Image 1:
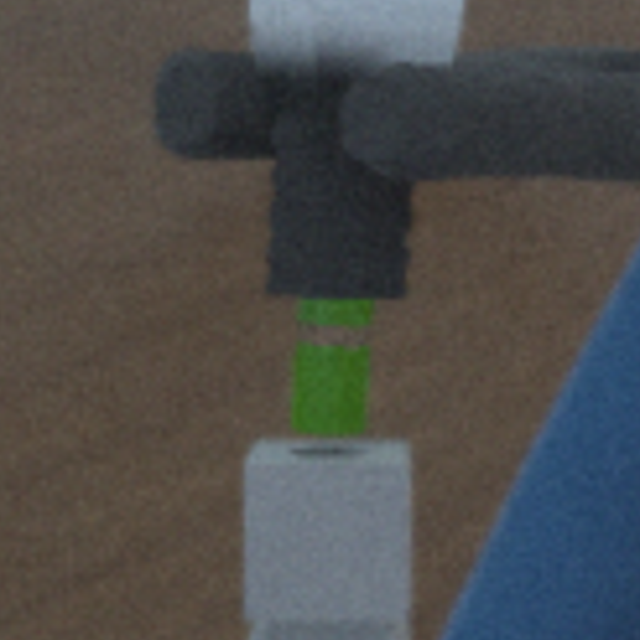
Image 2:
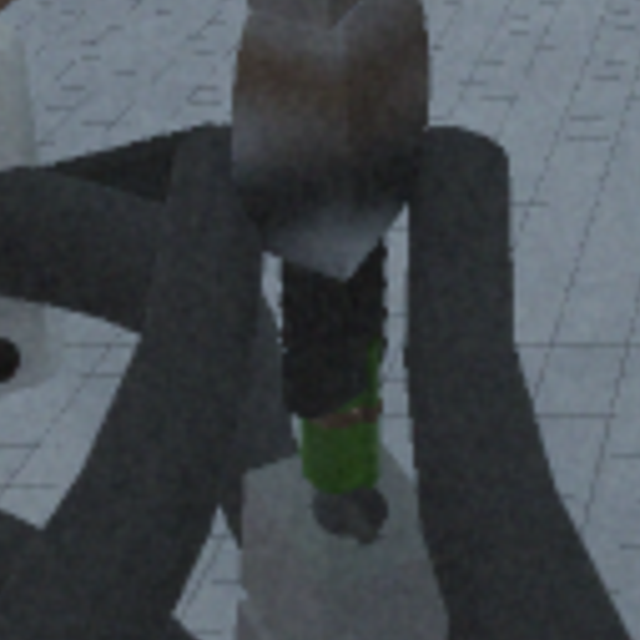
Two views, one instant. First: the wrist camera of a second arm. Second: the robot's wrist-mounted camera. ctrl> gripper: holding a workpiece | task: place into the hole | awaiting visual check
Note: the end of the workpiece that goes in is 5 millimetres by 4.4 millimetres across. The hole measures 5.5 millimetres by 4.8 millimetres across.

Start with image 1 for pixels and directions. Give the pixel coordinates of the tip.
[328, 430]
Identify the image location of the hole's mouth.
[329, 452]
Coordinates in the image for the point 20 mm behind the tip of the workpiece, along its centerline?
[350, 88]
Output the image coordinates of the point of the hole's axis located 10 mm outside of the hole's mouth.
[329, 282]
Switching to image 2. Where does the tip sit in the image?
[336, 468]
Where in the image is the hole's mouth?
[349, 508]
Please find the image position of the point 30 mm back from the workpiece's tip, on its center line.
[332, 61]
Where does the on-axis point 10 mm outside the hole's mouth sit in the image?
[360, 380]
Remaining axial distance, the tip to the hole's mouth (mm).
2 mm
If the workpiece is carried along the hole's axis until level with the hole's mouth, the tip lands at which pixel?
[334, 486]
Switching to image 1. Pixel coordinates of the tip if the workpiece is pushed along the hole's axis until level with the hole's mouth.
[328, 456]
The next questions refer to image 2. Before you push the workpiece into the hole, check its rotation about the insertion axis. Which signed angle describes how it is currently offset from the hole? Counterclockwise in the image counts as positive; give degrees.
+33°
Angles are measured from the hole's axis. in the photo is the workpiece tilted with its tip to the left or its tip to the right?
right
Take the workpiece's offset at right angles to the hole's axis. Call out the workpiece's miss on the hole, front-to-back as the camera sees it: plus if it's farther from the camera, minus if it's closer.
+2 mm
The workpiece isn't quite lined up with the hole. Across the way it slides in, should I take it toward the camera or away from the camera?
toward
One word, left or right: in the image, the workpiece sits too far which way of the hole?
left
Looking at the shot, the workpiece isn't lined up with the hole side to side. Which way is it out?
Left
